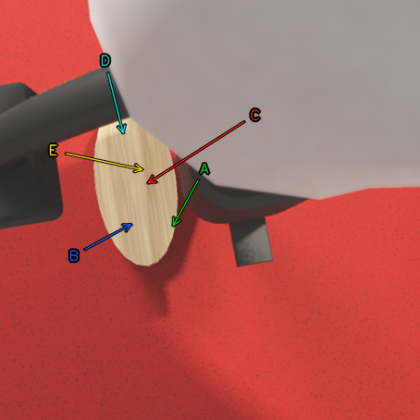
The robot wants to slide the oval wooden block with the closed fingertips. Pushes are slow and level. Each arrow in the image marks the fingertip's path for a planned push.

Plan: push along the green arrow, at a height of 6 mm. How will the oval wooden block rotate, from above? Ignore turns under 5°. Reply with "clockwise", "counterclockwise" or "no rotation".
clockwise
